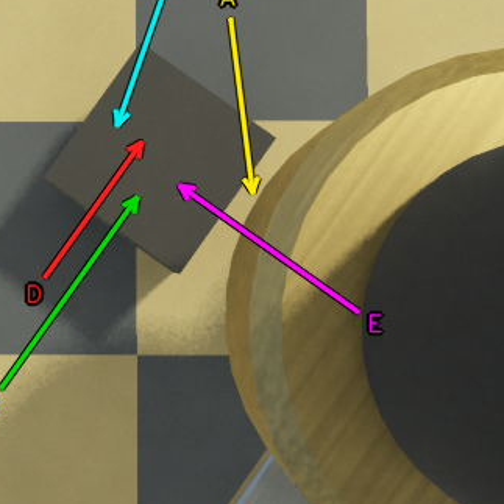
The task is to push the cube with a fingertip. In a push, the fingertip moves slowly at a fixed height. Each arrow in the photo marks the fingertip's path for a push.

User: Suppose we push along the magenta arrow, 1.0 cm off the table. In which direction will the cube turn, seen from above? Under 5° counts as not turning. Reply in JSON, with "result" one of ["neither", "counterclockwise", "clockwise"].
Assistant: {"result": "neither"}
